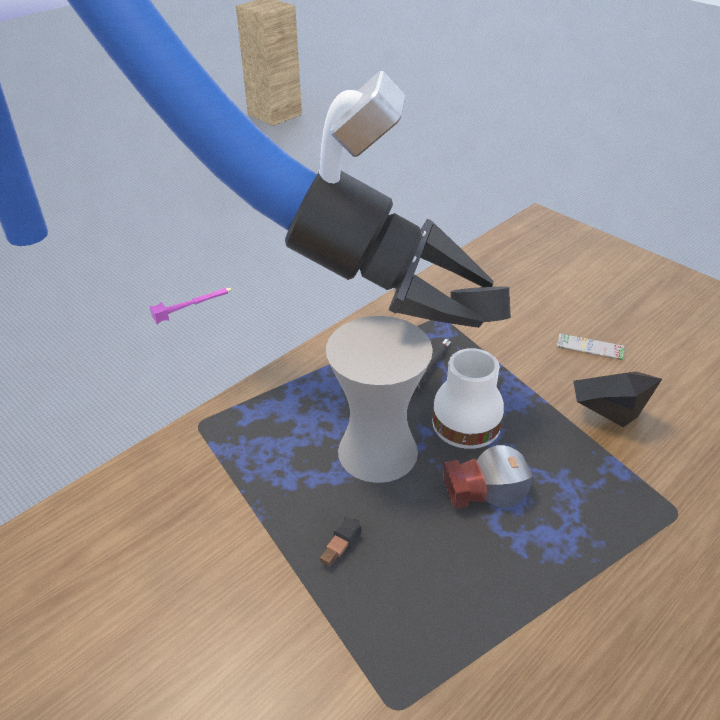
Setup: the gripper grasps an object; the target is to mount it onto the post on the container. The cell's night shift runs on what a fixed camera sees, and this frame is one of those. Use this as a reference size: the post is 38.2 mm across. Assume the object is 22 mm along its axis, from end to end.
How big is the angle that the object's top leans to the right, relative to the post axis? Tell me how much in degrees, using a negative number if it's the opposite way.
-10
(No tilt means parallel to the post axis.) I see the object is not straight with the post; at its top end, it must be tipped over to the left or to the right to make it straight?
It must be tipped to the right.
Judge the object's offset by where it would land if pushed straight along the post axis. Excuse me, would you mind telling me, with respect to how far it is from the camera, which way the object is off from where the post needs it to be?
Too far from the camera
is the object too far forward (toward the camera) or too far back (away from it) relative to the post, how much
too far back, 11.9 mm
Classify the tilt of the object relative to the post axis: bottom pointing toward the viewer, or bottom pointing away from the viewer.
toward
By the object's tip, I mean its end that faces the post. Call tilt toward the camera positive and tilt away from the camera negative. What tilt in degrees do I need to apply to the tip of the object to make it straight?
-31°
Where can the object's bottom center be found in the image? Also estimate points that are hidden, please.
[481, 319]
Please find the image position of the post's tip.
[473, 364]
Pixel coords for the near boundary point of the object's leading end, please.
[477, 322]
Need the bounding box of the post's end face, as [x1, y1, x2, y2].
[449, 348, 498, 380]
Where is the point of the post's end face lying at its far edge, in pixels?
[475, 348]
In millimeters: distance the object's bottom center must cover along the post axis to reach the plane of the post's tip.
34.0 mm
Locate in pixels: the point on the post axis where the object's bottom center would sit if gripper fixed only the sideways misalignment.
[478, 329]
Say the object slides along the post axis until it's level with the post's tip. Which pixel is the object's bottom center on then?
[476, 354]
